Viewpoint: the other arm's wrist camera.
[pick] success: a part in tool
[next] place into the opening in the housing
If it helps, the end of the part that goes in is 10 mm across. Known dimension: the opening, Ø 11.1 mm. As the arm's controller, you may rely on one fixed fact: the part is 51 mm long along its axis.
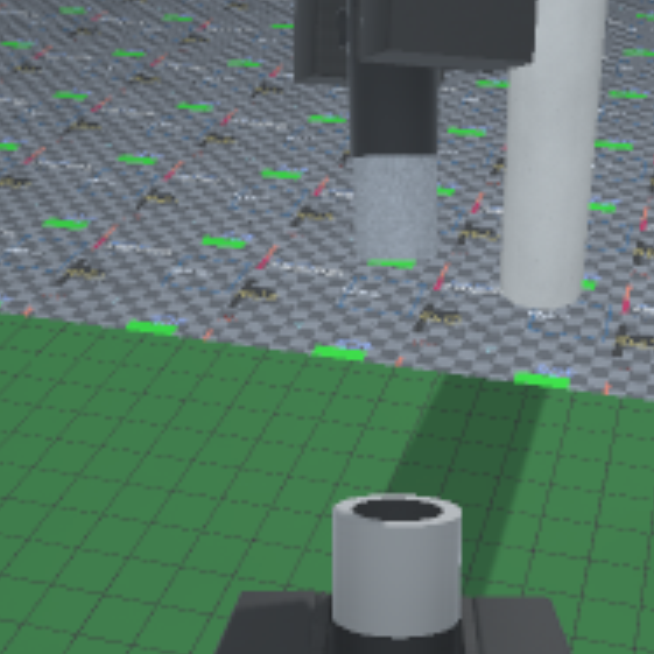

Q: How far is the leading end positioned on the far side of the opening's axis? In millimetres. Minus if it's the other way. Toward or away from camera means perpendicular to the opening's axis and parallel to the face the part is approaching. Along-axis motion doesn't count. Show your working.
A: Leading end at [396, 258], opening at [397, 509]
Gap along the axis ≈ 30.0 mm
Pushed straight in, it lands at [391, 497]
Its miss has a component of 12.4 px further from the camera
Scale that way ≈ 1.94 px/mm
Offset = 12.4 / 1.94 = 6.4 mm
Answer: 6.4
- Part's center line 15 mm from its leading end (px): [394, 133]
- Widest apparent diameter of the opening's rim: 91 px
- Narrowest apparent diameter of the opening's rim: 22 px
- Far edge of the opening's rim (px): [397, 498]
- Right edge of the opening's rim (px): [443, 510]
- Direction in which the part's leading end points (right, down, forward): [0.02, 0.98, 0.18]
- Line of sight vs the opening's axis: 76 degrees
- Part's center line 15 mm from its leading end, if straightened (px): [399, 133]
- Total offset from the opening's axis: 6.4 mm
